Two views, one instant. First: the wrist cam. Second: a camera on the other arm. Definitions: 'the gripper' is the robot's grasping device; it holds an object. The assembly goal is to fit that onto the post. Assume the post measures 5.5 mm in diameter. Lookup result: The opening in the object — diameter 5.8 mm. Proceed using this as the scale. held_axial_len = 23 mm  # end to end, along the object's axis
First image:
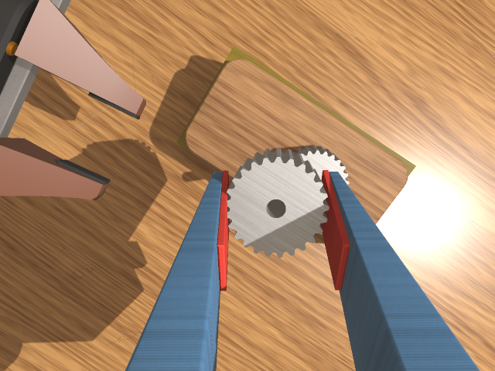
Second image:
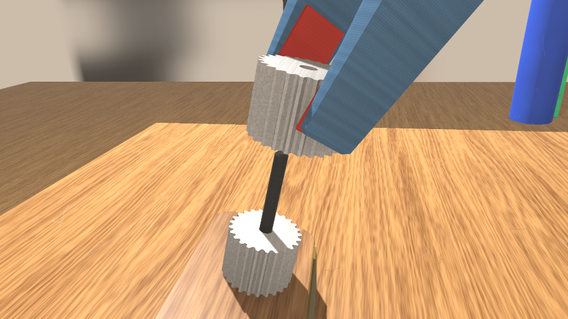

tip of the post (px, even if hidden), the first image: [323, 202]
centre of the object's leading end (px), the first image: [276, 191]
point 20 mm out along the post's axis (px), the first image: [330, 217]
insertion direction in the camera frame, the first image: [0.07, -0.22, 0.97]
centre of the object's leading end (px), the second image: [293, 136]
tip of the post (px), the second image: [282, 152]
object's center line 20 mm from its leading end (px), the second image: [306, 76]
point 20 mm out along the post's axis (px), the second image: [292, 102]
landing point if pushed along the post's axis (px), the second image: [284, 175]
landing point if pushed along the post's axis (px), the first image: [276, 183]

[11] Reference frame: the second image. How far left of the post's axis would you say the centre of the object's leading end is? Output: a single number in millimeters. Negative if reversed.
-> -2.7

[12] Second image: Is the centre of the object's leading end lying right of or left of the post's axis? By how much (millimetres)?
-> right, 2.7 mm

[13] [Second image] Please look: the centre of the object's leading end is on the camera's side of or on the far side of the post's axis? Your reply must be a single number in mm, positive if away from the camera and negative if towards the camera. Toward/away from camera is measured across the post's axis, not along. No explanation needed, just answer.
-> -19.3

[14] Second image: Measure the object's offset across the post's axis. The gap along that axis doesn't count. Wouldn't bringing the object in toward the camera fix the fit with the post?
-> No

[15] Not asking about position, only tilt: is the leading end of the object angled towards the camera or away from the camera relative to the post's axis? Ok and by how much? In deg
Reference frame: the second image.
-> 0 degrees
